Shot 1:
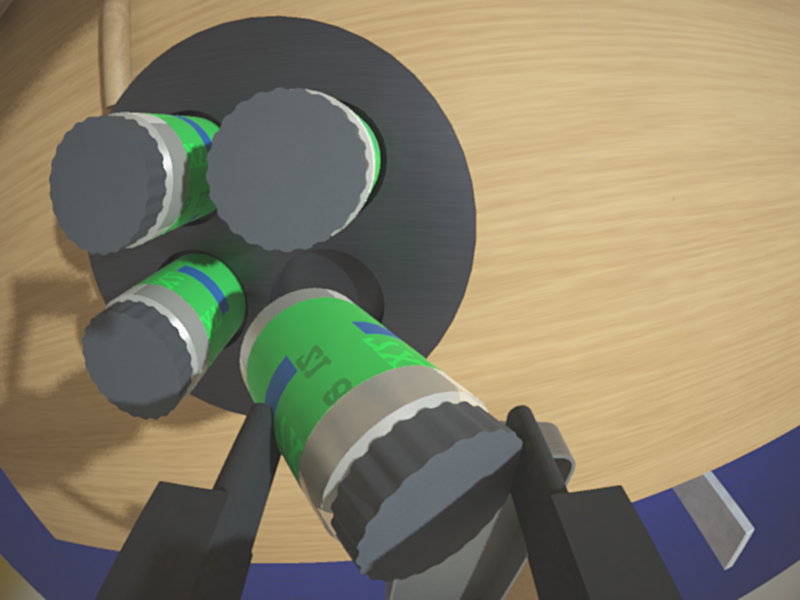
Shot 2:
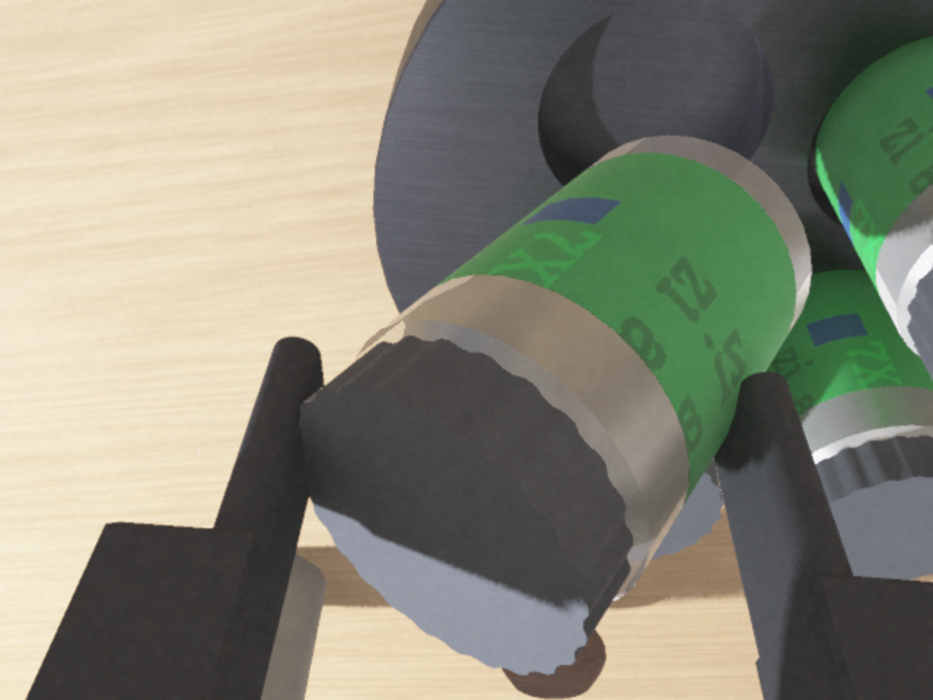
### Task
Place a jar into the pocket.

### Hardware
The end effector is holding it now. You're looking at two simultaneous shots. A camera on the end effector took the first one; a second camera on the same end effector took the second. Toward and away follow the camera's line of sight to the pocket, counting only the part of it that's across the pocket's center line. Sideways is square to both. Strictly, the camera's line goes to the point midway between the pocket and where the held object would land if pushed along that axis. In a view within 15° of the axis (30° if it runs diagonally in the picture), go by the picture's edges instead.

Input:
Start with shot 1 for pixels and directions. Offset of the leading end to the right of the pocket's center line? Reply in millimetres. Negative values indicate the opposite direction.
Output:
-1.2

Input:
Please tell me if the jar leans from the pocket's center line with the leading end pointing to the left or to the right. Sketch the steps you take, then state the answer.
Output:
Leading end at (304, 350)
50 mm back along its center line: (369, 428)
If it were straight, that would be at (271, 435)
The difference has a component of 90.4 px to the right
At about 3.56 px/mm, that's 90.4 / 3.56 = 25.4 mm
Its rear end leans asin(25.4 / 50) = 31° that way, so its leading end points to the left
=> left

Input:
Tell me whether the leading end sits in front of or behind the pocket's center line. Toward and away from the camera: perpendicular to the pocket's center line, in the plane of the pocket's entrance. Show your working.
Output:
Shot 1: leading end at (304, 350), pocket at (325, 305)
Shot 2: leading end at (681, 254), pocket at (653, 119)
Let g be the gap along the axis, d the offset away from shot 1's camera, and s the offset to the right in shot 1
s ≈ -1.2 mm
In shot 1 it looks 18.8 mm out along the axis: 0.4 g + 0.91 d + 0.01 s = 18.8
In shot 2 it looks 27.7 mm out along the axis: 0.48 g - 0.57 d - 0.66 s = 27.7
Solving: g = 53.0 mm, d = -2.6 mm
=> in front
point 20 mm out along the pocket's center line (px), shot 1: (319, 322)
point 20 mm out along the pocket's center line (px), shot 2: (663, 160)
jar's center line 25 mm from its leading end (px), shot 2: (628, 313)
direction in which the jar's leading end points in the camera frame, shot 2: [0.58, -0.52, 0.63]
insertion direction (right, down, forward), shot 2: [0.05, -0.70, 0.71]
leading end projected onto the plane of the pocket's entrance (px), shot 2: (650, 129)
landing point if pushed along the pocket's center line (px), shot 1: (325, 300)

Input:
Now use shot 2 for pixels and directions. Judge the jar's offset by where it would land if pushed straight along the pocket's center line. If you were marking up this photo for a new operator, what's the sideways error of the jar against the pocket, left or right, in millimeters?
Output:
Left, 1.2 mm
